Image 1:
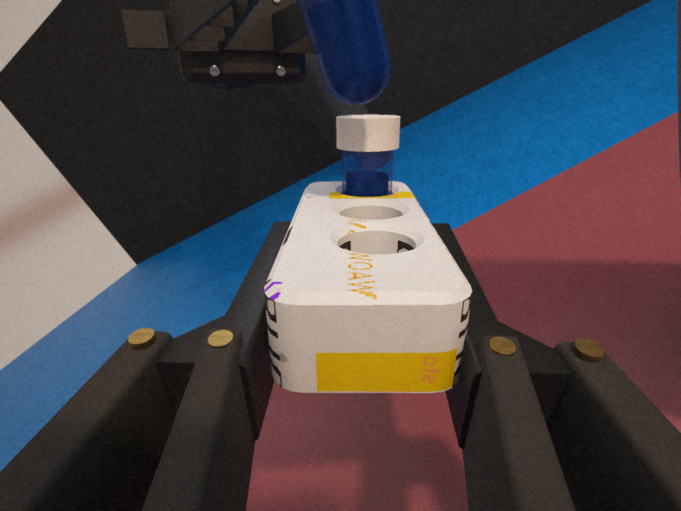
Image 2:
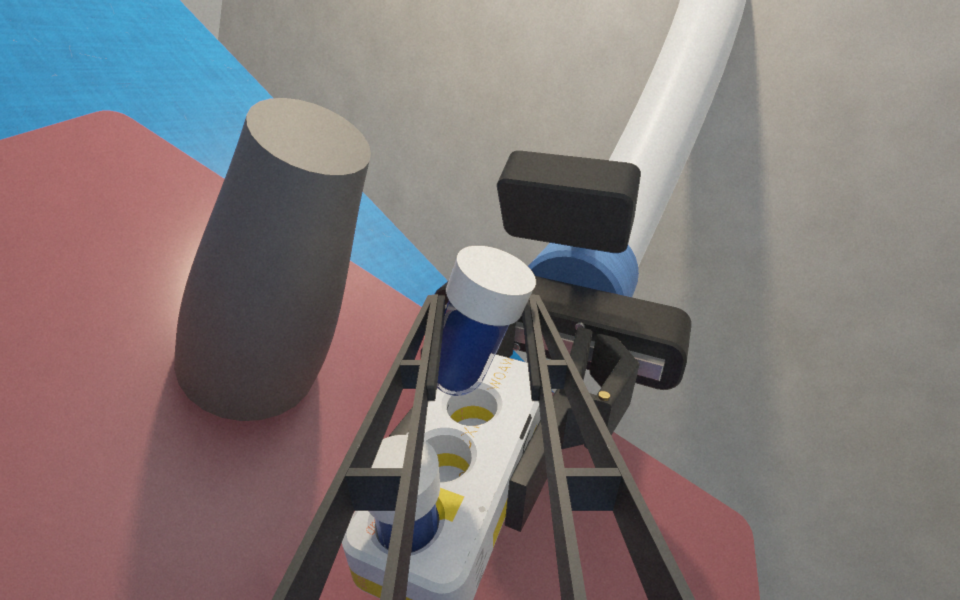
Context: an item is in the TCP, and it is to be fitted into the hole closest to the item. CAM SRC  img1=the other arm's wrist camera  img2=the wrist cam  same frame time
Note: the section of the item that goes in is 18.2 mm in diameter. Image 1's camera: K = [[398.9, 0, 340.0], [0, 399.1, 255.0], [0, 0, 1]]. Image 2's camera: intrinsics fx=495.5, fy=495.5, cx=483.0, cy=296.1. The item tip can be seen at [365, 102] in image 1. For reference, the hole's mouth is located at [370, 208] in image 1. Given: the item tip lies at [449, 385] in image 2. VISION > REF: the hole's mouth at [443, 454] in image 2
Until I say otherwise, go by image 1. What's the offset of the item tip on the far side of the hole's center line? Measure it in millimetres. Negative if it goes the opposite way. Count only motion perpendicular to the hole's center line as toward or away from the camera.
-3.1
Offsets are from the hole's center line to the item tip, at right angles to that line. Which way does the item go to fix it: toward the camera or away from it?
Away from the camera, 3.1 mm.
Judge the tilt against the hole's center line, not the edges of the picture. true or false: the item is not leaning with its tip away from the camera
false
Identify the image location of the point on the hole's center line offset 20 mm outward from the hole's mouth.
[372, 141]
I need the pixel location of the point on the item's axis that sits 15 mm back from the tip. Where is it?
[349, 42]
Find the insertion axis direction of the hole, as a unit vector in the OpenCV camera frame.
[0.01, 0.92, 0.39]
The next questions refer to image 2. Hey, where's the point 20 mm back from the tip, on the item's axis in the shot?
[468, 338]
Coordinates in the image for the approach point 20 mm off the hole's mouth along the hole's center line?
[440, 413]
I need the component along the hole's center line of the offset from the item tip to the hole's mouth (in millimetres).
30.6 mm
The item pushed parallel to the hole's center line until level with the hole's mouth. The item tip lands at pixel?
[452, 449]
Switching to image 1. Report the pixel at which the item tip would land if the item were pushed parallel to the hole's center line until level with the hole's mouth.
[364, 211]
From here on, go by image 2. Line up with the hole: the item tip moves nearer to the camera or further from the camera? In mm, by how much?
Nearer, 1.6 mm
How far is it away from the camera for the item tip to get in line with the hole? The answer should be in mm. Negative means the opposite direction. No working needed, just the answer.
-1.6
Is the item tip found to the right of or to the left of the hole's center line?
Right
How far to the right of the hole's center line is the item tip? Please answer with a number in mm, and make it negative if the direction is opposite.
3.4
